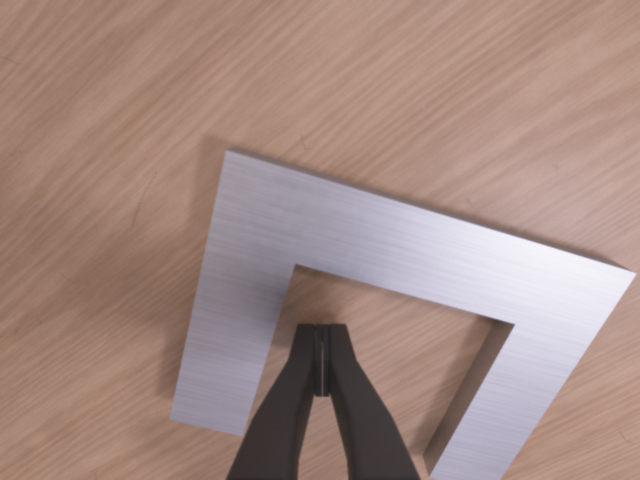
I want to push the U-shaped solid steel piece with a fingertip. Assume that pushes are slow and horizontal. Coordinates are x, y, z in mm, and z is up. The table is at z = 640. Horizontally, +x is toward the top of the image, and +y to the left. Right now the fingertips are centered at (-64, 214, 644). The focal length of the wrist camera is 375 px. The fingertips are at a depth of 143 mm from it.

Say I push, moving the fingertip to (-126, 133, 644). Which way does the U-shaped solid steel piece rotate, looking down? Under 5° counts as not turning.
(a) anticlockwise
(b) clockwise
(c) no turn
a

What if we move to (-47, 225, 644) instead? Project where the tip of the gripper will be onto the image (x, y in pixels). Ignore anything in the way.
(291, 303)
